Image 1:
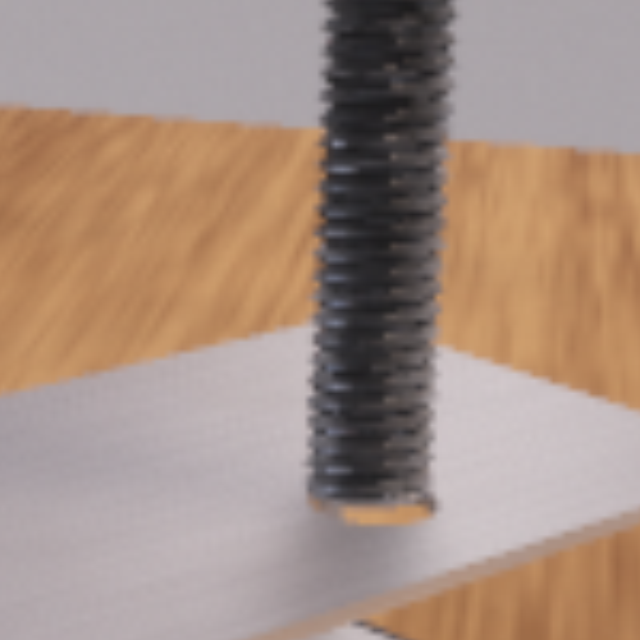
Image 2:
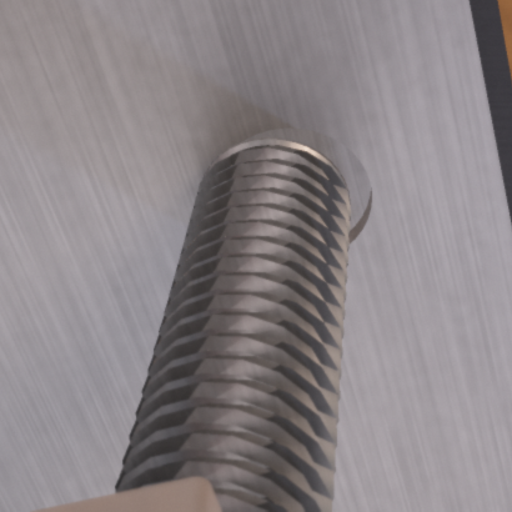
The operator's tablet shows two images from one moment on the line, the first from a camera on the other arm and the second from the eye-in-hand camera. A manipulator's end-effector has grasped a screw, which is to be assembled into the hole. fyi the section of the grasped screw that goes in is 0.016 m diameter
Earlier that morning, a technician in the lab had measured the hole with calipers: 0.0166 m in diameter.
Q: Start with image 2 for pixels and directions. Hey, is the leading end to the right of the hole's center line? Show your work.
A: Leading end at (274, 200), hole at (290, 199)
Gap along the axis ≈ 0.7 mm
Pushed straight in, it lands at (274, 196)
Its miss has a component of 15.8 px to the left
Scale that way ≈ 9.8 px/mm
Offset = 15.8 / 9.8 = 1.6 mm
Answer: No
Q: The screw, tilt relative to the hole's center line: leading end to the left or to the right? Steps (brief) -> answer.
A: Leading end at (274, 200)
30 mm back along its center line: (240, 405)
If it were straight, that would be at (266, 402)
The difference has a component of 26.7 px to the left
At about 12.68 px/mm, that's 26.7 / 12.68 = 2.1 mm
Its tail end leans asin(2.1 / 30) = 4° that way, so its leading end points to the right
Answer: Right
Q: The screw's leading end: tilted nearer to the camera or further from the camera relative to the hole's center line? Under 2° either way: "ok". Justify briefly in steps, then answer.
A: Leading end at (274, 200)
30 mm back along its center line: (240, 405)
If it were straight, that would be at (266, 402)
The difference has a component of 4.7 px further from the camera
At about 9.53 px/mm, that's 4.7 / 9.53 = 0.5 mm
Its tail end leans asin(0.5 / 30) = 1° that way, so its leading end points nearer to the camera
Answer: ok
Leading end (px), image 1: (367, 490)
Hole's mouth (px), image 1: (372, 500)
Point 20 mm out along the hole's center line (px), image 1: (388, 342)
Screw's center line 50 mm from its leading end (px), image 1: (387, 69)
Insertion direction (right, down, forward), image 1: [-0.03, 0.87, 0.48]
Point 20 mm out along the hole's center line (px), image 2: (288, 321)
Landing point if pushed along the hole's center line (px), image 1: (367, 496)
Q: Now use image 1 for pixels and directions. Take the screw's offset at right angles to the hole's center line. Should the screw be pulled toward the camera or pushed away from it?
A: pulled
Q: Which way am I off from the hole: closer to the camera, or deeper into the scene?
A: Deeper into the scene.
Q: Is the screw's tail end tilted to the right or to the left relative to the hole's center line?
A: Left
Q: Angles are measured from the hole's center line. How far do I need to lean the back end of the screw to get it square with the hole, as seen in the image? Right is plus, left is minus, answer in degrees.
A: 3°
